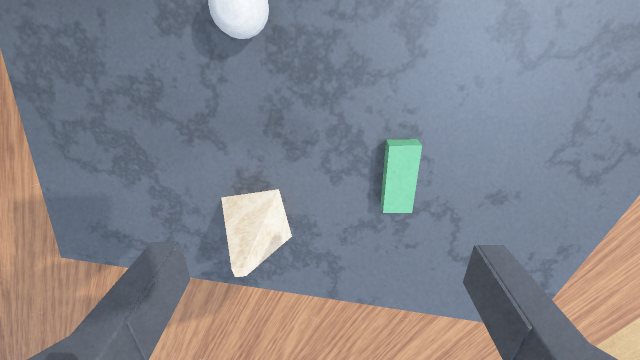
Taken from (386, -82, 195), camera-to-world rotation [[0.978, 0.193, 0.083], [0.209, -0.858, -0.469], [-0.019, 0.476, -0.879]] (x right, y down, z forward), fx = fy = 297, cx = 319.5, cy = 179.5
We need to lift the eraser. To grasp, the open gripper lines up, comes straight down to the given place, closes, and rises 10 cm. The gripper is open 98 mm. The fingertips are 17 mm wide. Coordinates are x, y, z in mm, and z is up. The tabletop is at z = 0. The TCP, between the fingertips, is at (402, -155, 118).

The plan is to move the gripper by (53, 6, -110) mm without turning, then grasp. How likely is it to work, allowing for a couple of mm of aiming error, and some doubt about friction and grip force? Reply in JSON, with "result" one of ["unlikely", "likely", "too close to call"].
{"result": "likely"}
